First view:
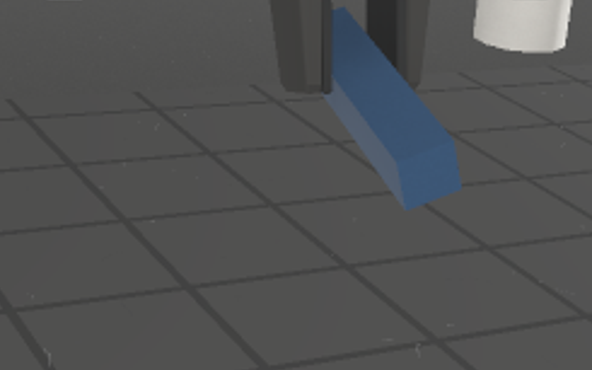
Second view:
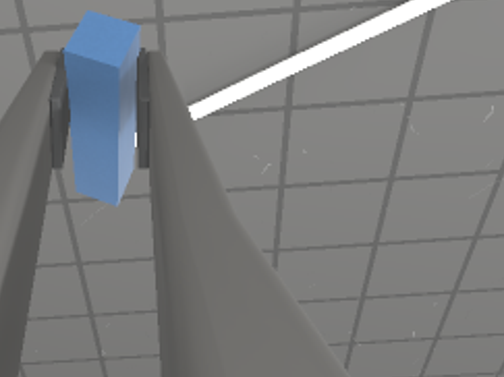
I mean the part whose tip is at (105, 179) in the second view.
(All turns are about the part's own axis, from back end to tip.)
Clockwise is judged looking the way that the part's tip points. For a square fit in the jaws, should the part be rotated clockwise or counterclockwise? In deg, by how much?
21° counterclockwise

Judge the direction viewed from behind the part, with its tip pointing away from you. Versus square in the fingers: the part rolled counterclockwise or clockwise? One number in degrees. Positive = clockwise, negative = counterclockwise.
21

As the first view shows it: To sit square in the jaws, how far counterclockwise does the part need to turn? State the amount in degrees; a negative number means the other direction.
-21
